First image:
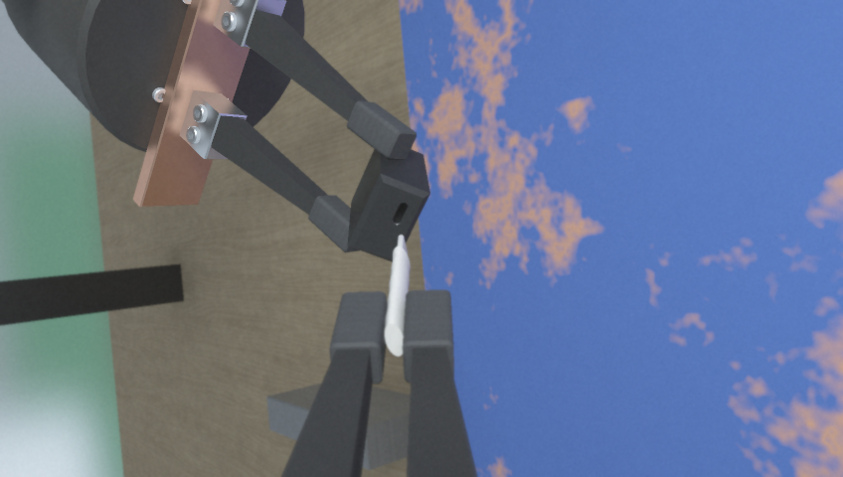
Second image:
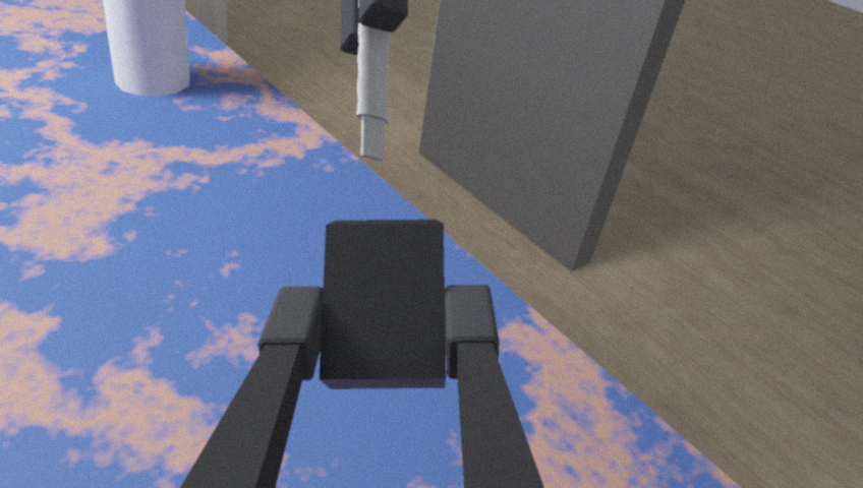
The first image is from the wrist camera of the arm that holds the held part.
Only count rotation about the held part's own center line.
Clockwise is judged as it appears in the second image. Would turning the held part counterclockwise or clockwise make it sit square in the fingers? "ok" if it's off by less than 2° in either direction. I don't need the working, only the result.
Counterclockwise

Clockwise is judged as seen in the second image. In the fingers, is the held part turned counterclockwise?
No
